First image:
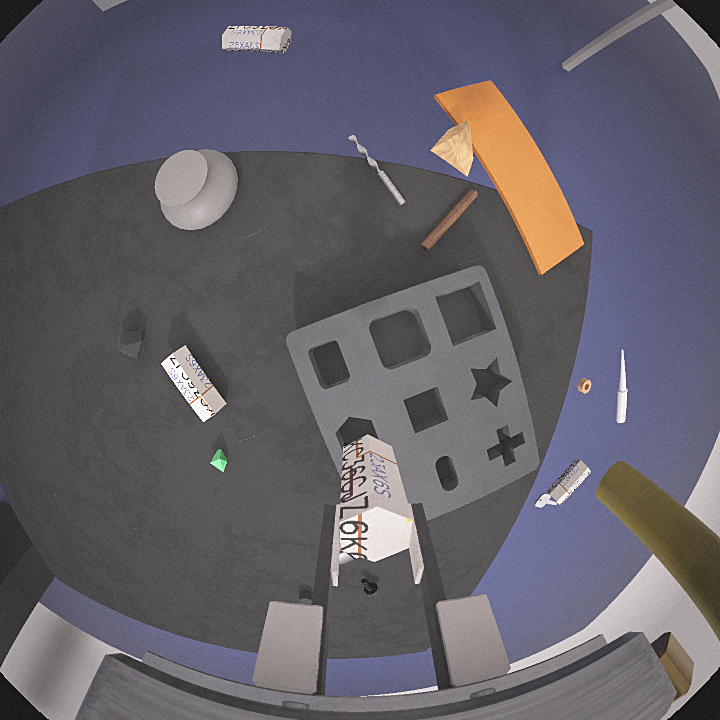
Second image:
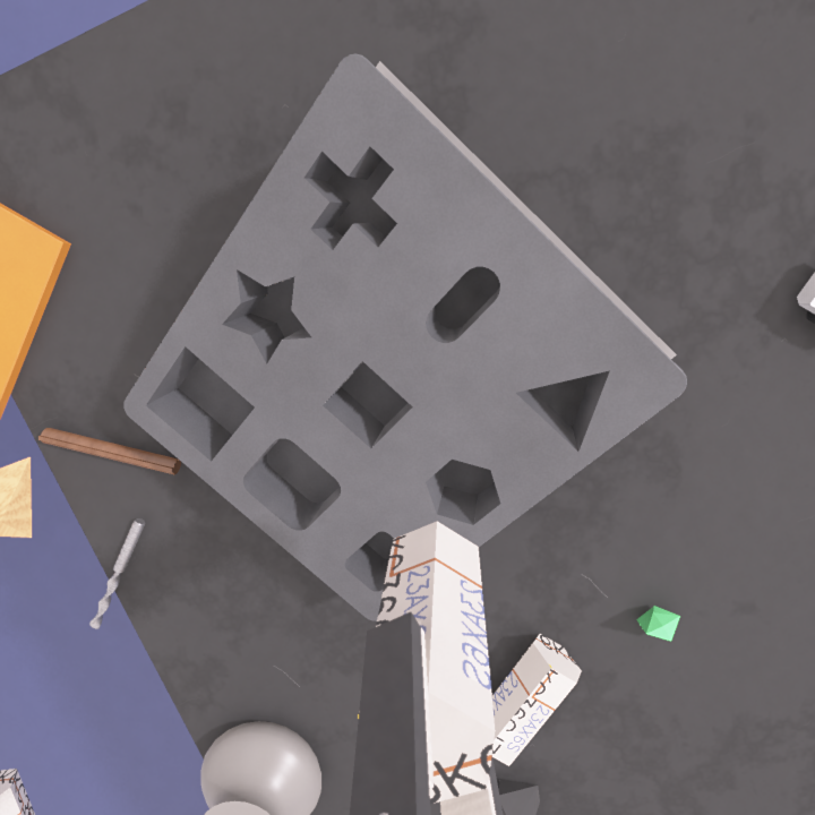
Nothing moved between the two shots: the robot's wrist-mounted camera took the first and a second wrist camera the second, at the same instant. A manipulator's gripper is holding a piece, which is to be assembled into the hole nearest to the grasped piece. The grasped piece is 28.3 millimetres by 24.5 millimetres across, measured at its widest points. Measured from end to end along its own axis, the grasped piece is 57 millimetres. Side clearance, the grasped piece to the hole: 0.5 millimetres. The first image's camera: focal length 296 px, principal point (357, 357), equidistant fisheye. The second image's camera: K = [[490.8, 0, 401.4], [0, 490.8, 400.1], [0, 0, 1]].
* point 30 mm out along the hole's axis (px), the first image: (357, 452)

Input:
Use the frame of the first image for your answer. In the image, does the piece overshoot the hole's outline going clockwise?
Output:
Yes.

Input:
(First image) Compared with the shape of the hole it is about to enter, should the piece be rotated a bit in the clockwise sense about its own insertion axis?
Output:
No
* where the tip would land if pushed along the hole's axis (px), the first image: (364, 433)
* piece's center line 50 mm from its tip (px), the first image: (374, 524)
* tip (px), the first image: (367, 459)

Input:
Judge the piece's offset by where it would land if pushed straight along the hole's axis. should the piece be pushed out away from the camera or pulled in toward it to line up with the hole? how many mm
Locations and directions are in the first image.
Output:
pushed out away from the camera, 2 mm

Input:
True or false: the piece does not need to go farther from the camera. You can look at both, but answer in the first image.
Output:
False
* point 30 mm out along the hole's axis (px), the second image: (453, 541)
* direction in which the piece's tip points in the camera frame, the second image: [0.10, -0.29, 0.95]
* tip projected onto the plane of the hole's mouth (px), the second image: (452, 483)
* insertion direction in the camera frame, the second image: [0.21, -0.36, 0.91]

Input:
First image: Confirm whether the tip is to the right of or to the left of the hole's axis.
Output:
right

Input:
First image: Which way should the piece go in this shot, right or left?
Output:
It should go left.

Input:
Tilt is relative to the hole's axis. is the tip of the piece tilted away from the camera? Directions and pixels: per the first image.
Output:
no

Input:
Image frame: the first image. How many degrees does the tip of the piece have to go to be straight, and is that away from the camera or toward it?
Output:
8°, away from the camera

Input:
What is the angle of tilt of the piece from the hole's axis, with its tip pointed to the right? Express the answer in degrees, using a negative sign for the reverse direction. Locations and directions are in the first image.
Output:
0
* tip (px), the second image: (433, 563)
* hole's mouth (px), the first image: (357, 436)
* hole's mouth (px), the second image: (462, 492)
